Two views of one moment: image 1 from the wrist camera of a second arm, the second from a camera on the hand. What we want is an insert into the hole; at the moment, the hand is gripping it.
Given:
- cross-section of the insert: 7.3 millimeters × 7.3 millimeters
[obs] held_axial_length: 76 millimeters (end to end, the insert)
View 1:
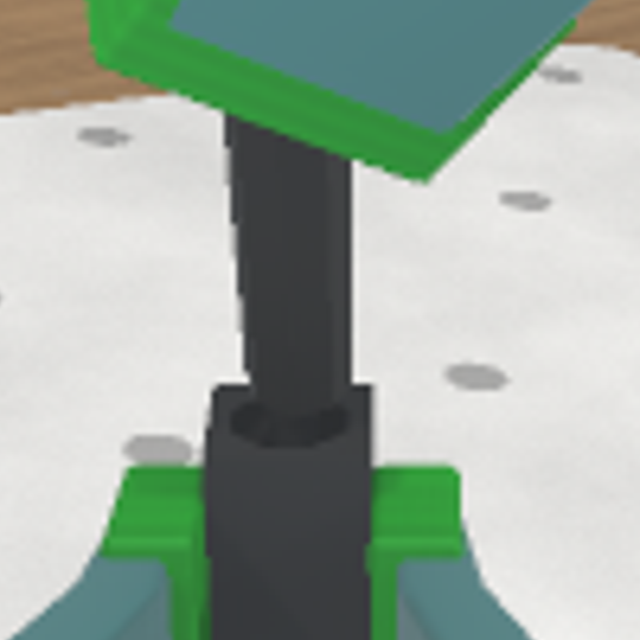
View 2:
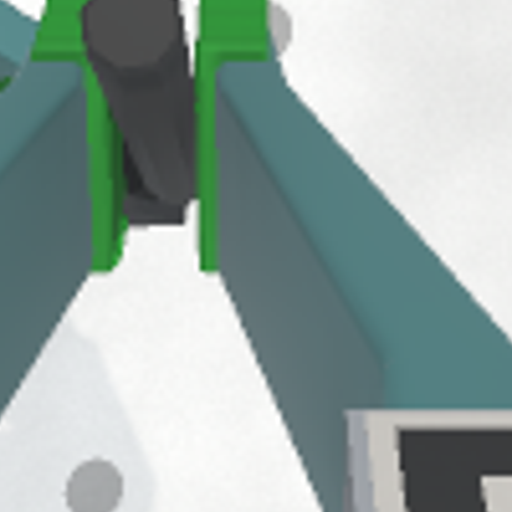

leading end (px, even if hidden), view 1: [299, 377]
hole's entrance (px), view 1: [289, 420]
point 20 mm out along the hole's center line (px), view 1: [280, 150]
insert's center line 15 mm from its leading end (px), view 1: [292, 242]
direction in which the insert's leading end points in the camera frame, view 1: [-0.02, 0.49, 0.87]
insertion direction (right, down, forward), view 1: [0.00, 0.84, 0.54]
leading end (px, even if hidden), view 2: [177, 173]
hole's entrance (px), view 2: [149, 162]
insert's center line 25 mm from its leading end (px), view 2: [167, 137]
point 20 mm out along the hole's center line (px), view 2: [227, 151]
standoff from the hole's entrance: 2.0 mm
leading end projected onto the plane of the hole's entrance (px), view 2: [170, 173]
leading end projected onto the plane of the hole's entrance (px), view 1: [300, 402]

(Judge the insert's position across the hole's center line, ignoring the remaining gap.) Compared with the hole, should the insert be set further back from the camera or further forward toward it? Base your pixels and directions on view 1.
Further forward

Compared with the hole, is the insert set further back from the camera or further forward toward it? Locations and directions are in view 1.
Further back

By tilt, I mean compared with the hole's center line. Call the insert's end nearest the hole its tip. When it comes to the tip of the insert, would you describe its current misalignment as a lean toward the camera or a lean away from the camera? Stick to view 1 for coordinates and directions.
Away

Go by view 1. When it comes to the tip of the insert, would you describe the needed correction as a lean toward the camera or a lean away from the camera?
Toward

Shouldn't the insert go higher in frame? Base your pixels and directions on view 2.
Yes

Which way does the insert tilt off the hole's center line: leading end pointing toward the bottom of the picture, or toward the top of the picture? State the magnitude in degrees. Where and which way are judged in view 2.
9° down

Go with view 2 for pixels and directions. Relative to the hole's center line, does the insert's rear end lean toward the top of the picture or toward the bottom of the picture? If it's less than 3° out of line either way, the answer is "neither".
up
